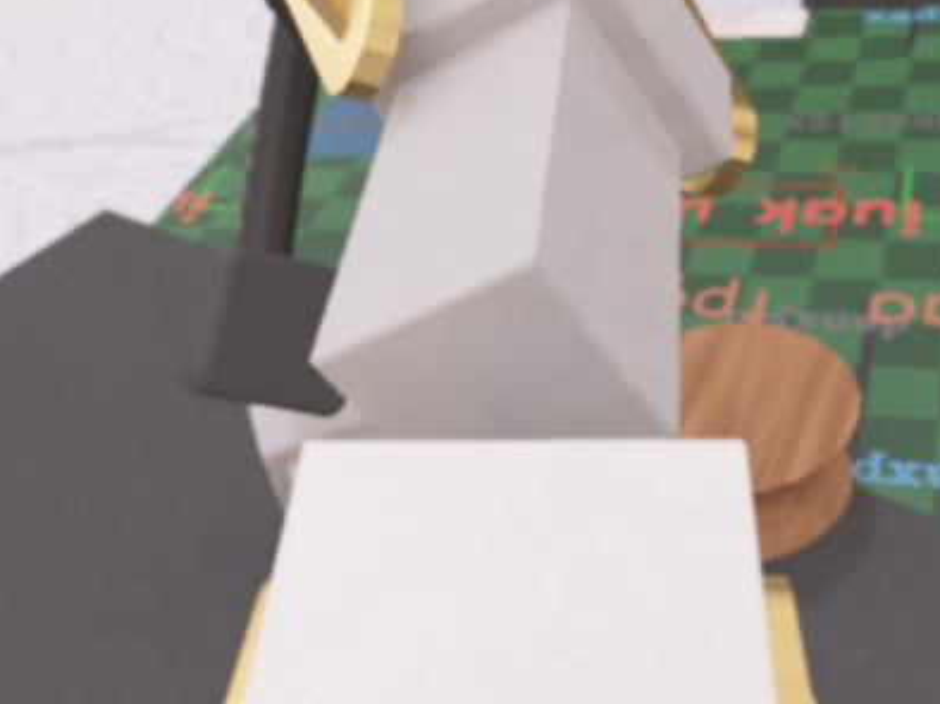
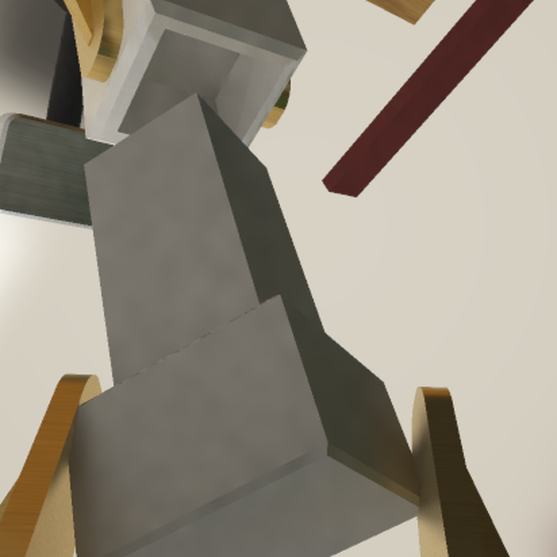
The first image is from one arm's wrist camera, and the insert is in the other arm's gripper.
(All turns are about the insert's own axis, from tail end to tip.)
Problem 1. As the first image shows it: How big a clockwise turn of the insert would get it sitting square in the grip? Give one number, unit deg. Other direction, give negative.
-30
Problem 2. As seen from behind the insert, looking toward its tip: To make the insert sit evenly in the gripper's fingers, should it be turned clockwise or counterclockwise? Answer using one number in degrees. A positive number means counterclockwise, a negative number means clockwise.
-30
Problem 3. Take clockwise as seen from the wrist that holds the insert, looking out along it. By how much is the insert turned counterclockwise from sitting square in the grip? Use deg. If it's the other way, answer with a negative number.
30
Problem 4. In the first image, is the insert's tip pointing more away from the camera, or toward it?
Toward
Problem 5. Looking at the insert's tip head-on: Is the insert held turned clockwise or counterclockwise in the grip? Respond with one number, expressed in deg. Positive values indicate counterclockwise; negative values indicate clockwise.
-30
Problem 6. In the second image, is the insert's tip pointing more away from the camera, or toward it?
Away
